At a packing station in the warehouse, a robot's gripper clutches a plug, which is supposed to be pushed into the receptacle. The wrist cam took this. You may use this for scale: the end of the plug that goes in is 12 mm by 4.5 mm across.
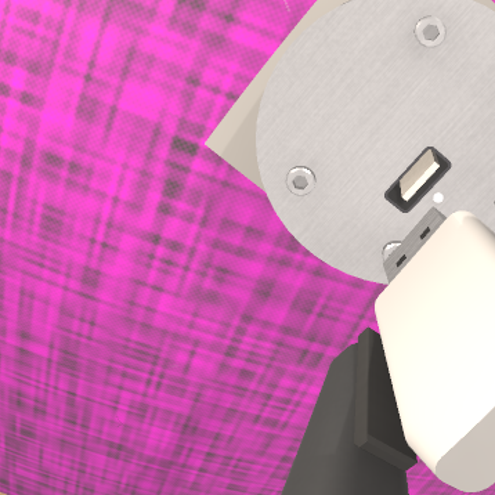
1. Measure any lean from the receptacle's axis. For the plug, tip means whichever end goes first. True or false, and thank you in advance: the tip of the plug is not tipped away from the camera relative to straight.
False

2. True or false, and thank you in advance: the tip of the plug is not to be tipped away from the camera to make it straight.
True

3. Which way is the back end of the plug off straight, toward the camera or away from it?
Toward the camera, by 6°.

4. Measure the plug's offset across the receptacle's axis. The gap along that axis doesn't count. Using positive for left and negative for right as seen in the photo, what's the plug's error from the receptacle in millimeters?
+1.9 mm

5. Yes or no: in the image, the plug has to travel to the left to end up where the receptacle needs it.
No

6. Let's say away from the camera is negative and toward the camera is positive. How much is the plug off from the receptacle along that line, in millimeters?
-1.5 mm

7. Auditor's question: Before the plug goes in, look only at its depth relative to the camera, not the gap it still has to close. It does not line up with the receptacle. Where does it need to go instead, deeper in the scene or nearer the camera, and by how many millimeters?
Nearer the camera, 1.5 mm

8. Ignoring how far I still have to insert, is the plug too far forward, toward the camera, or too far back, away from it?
It's too far back.

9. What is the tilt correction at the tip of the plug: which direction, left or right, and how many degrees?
Right, 7°
